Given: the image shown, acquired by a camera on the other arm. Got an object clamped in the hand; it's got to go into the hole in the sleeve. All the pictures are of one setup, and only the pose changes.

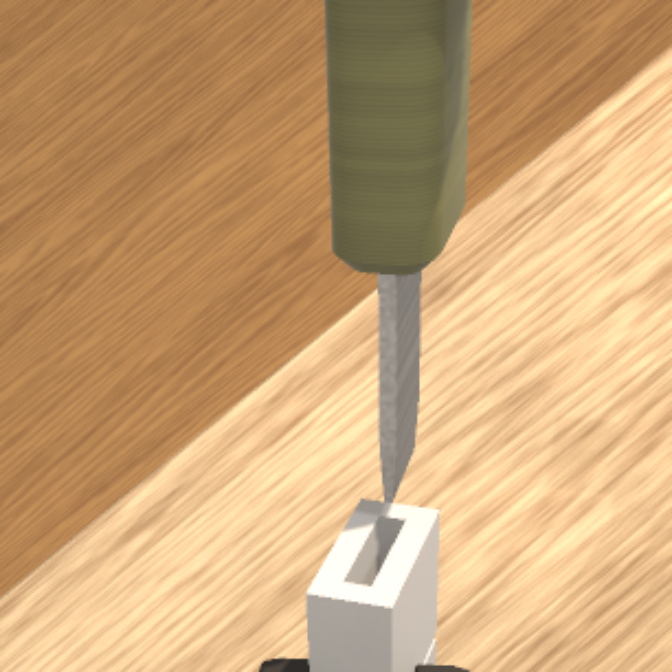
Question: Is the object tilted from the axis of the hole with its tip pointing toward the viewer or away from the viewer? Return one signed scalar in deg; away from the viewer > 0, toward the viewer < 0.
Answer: +2
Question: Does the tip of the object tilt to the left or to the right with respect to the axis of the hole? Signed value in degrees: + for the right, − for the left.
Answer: 0
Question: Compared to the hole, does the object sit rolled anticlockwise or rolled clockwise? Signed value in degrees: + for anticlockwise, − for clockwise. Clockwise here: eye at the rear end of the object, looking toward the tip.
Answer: +3
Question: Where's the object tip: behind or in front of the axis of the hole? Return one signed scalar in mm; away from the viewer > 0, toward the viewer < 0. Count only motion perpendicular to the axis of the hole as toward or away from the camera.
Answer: +14.0
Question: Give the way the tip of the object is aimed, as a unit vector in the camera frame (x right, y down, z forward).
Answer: [0.05, 0.79, 0.62]
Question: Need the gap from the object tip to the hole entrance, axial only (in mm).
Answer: 2.6

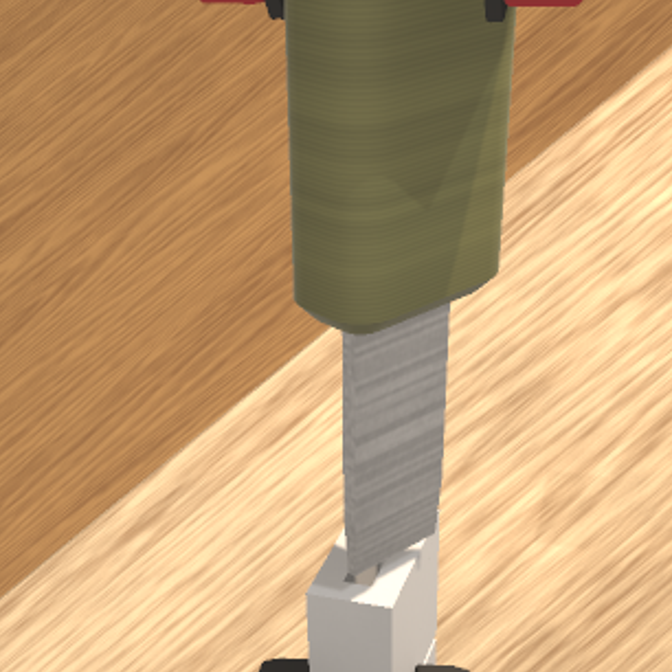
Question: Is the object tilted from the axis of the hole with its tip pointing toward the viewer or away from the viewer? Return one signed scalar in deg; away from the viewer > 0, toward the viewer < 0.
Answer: 0
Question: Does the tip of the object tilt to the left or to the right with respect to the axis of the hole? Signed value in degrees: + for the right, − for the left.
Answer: -1
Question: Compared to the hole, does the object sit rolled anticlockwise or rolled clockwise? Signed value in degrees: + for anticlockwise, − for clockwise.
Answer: -29
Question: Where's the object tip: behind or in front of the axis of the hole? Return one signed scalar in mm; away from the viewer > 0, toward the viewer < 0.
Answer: -4.6
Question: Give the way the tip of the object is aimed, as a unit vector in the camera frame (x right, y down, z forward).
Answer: [0.03, 0.80, 0.59]
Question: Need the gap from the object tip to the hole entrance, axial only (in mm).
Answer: 2.6

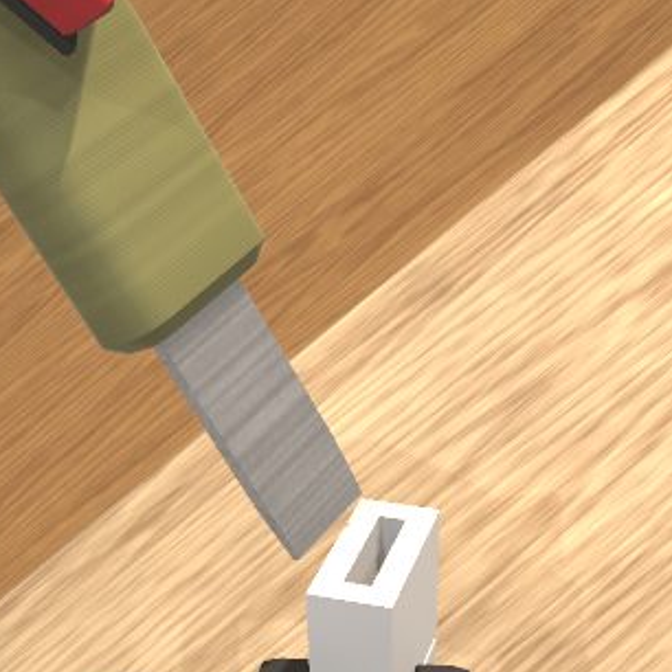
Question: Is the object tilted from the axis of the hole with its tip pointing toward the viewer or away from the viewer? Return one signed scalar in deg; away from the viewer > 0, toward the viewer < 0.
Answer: -7
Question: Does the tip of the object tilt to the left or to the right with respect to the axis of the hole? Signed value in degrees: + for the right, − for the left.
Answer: +28
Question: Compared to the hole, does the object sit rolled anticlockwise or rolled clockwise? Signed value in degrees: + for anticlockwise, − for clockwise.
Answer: -21
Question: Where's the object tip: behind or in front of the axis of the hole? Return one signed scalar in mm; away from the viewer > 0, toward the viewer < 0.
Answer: +1.6
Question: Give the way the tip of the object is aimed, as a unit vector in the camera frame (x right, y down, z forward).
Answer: [0.50, 0.76, 0.41]
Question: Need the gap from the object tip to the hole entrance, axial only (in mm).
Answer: 2.6

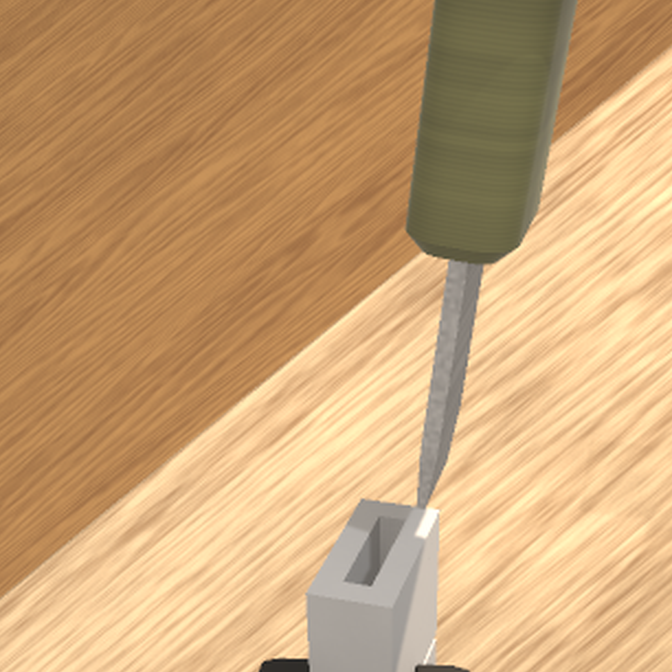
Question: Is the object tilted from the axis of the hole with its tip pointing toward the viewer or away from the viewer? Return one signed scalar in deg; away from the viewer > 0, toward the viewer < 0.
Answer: -2
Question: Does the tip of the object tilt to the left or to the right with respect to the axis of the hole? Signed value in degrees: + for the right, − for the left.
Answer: -7
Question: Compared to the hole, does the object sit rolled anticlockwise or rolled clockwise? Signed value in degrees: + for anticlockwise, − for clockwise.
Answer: +2
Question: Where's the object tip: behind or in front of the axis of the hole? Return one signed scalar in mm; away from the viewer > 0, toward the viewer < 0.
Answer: +7.5
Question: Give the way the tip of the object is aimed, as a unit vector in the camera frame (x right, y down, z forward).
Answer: [-0.08, 0.82, 0.57]
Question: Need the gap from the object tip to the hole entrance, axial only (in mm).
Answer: 5.0

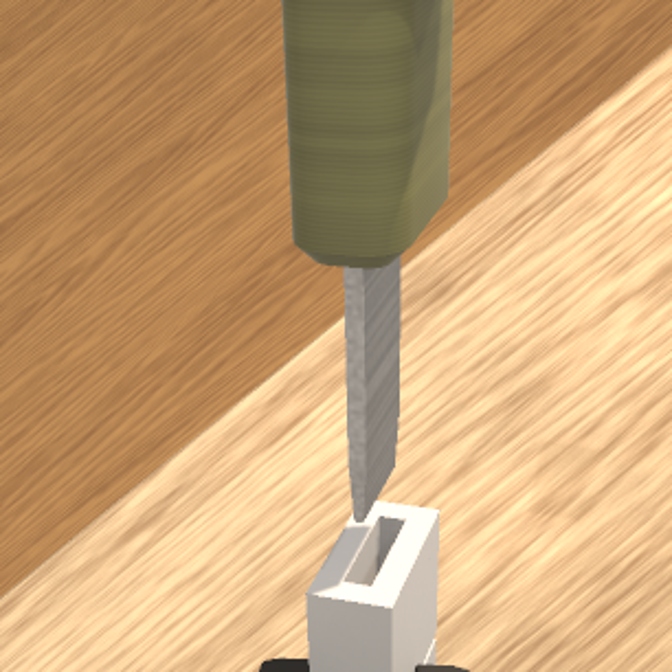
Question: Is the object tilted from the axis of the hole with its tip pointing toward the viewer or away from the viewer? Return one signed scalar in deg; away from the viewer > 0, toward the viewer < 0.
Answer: 0
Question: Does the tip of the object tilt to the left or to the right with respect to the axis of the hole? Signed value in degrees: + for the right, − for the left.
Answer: 0
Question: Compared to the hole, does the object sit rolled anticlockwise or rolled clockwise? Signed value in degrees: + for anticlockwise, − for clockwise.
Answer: 0
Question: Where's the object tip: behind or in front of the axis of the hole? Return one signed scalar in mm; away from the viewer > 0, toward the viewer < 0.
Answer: 0.0
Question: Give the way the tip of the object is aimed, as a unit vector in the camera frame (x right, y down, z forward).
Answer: [0.05, 0.80, 0.59]
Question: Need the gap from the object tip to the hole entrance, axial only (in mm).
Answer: 8.2

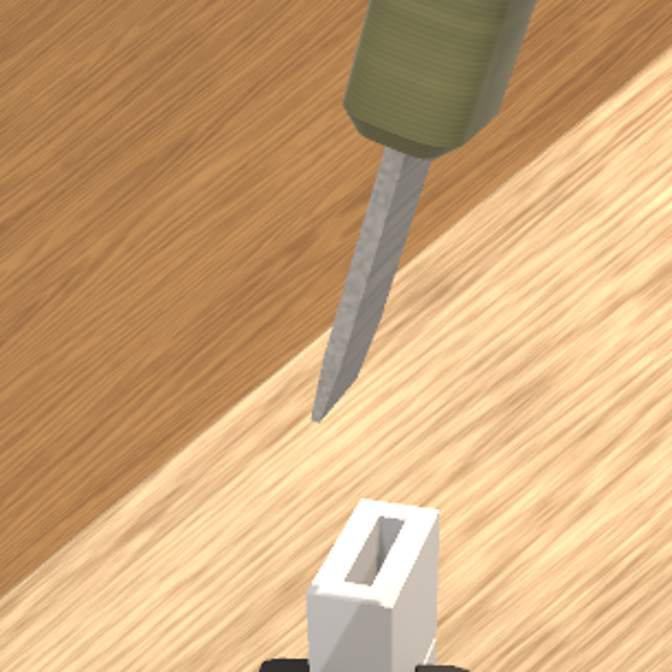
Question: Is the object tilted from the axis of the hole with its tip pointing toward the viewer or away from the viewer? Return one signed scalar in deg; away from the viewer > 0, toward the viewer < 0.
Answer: +2
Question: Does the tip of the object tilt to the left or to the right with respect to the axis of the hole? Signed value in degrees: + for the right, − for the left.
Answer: -17
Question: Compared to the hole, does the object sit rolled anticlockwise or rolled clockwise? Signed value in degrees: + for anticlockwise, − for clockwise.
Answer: -1
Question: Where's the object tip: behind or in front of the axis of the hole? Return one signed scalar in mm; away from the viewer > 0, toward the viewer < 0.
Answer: +1.0
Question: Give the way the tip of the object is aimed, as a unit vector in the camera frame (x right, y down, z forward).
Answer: [-0.24, 0.75, 0.61]
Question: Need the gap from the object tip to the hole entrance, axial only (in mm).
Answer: 20.5

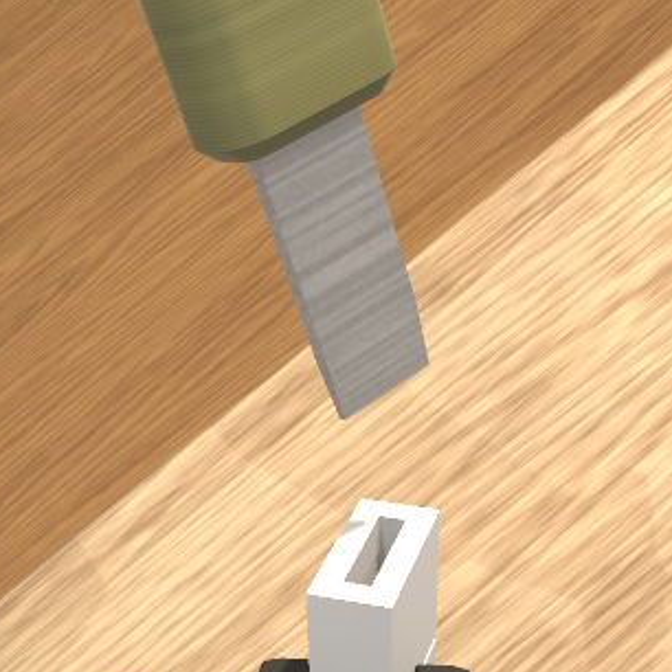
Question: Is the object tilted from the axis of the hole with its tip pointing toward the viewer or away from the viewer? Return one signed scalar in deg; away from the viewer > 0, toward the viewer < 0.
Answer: -1
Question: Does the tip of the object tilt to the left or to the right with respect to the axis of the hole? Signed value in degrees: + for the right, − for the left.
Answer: +16
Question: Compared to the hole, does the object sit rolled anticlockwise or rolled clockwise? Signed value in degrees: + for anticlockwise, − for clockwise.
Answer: -33
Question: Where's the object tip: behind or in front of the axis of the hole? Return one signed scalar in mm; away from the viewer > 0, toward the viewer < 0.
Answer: +4.5
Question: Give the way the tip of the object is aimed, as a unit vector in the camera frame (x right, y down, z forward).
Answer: [0.32, 0.78, 0.53]
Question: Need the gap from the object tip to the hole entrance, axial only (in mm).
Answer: 19.5

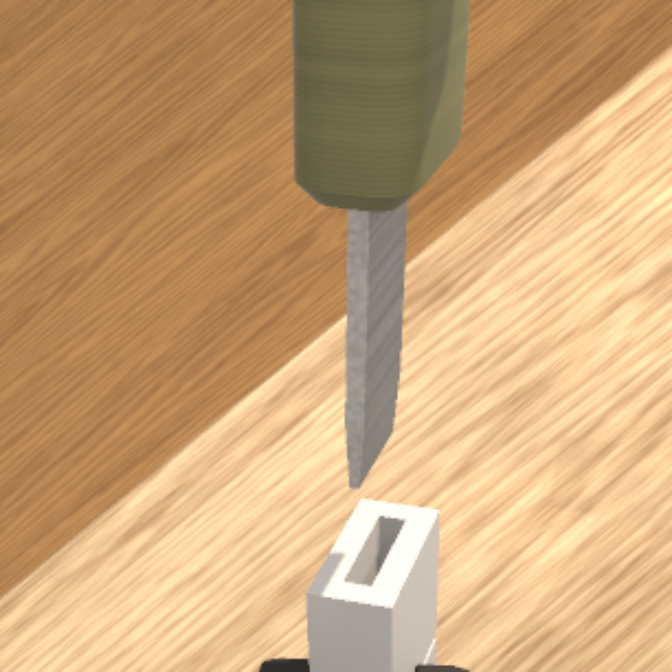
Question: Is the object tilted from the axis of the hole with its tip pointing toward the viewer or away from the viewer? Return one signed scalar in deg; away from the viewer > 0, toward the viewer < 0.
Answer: +1
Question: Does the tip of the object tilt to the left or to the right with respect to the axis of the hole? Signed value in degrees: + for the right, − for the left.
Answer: -2
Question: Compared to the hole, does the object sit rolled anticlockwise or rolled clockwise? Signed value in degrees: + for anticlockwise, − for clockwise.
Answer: 0
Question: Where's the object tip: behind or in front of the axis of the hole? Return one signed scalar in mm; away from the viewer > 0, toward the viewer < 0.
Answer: -5.2
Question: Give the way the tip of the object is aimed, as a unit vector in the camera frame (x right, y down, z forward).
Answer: [0.01, 0.80, 0.60]
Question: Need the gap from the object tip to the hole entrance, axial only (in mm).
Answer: 15.8
